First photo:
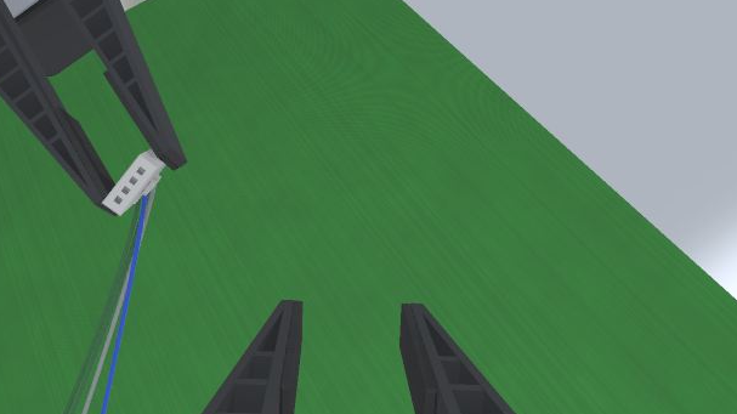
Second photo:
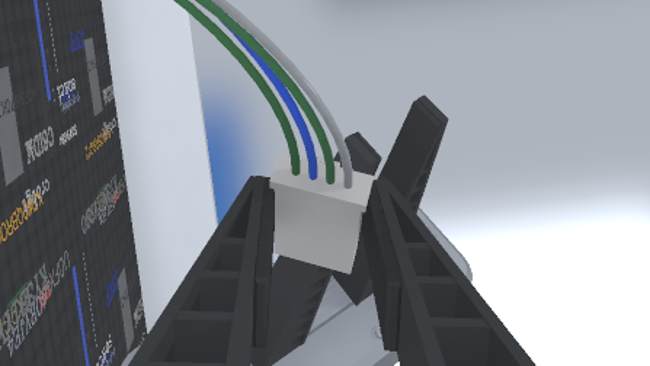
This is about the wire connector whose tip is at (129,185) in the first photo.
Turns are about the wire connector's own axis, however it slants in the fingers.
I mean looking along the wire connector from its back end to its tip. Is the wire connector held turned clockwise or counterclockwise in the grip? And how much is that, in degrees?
15° clockwise
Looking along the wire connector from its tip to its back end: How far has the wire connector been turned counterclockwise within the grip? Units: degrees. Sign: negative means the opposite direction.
15
